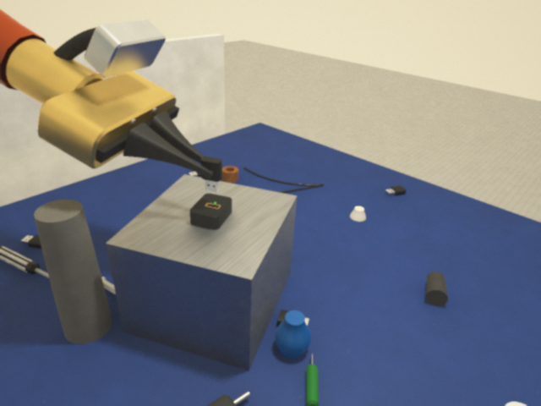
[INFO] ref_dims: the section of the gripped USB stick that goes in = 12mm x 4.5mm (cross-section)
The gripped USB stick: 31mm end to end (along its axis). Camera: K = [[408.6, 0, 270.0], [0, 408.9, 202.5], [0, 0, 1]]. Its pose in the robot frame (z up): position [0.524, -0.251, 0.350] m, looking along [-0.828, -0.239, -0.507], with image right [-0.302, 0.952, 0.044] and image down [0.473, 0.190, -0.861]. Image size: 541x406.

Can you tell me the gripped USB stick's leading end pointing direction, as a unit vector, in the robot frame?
[0.00, 0.00, -1.00]
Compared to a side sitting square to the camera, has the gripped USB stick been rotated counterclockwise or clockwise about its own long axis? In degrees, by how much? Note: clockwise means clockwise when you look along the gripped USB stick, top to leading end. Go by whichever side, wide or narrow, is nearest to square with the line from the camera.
Can't tell exactly from this view: somewhere between 37.0 deg clockwise and 0.0 deg. I'd look again from closer, or from another side.
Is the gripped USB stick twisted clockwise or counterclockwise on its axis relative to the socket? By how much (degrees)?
Can't tell exactly from this view: probably between 21.0 deg clockwise and 16.0 deg counterclockwise. I'd look again from closer, or from another side.
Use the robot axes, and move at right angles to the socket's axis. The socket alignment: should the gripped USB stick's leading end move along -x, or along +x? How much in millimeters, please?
0 mm
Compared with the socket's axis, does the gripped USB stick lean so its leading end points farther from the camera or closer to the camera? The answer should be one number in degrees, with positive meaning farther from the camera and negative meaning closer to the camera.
0.1
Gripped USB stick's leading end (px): [212, 190]
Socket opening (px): [212, 205]
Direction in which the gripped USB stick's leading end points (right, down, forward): [-0.04, 0.86, 0.51]
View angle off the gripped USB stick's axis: 61.1 deg
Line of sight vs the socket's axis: 59.0 deg
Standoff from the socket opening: 17 mm
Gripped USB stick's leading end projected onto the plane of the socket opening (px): [212, 205]
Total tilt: 0.1 deg
